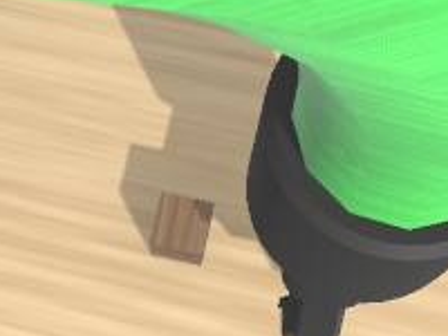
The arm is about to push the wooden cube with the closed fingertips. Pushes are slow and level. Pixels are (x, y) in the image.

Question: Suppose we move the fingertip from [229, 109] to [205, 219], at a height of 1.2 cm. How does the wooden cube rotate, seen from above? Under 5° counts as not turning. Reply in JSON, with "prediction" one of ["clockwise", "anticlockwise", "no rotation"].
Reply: {"prediction": "clockwise"}
